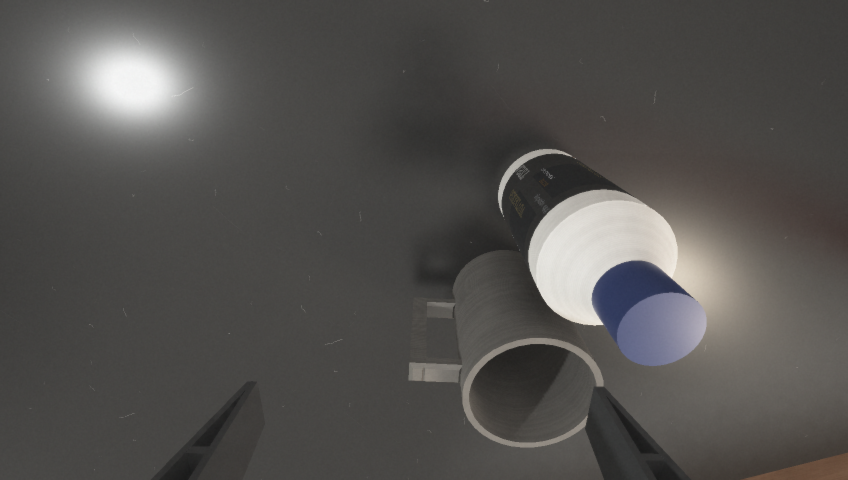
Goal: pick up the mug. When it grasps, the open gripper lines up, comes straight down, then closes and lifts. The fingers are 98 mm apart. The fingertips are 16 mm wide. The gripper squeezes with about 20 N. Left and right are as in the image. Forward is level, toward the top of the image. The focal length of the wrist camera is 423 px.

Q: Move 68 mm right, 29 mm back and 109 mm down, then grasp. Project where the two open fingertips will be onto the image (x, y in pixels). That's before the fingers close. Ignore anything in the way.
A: (459, 299) and (635, 302)

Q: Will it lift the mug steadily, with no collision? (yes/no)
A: no
